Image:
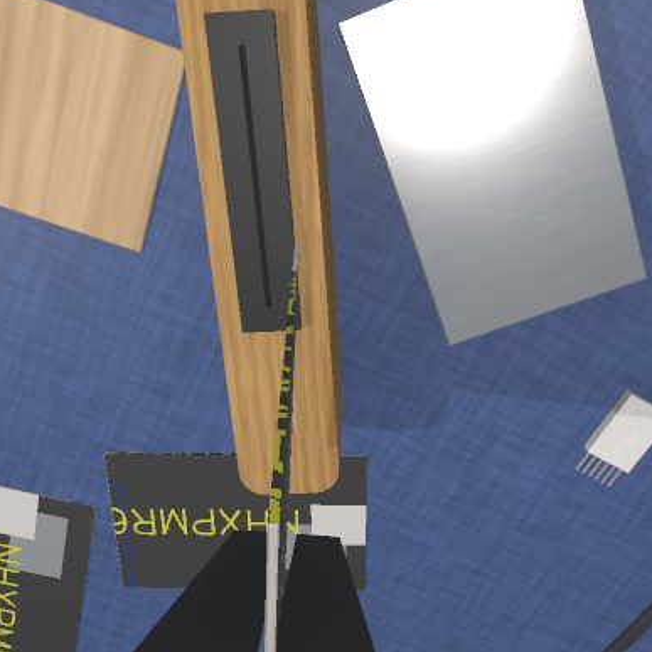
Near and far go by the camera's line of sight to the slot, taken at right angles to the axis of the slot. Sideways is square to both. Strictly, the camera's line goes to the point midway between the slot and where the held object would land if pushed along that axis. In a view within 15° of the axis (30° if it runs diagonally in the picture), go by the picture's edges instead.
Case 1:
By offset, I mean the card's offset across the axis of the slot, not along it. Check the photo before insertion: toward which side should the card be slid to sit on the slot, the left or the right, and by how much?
The left, 25 mm
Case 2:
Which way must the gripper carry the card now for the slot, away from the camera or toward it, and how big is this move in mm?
Toward the camera, 30 mm.
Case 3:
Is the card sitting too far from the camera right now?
Yes
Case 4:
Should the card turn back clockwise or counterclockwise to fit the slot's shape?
counterclockwise
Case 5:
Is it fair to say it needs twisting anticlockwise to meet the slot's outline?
Yes
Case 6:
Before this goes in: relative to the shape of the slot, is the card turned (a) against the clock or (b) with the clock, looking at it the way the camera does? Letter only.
b
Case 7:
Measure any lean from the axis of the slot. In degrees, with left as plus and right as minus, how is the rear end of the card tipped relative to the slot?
-5°
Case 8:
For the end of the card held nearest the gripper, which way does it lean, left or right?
right
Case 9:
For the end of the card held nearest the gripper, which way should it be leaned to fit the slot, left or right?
left
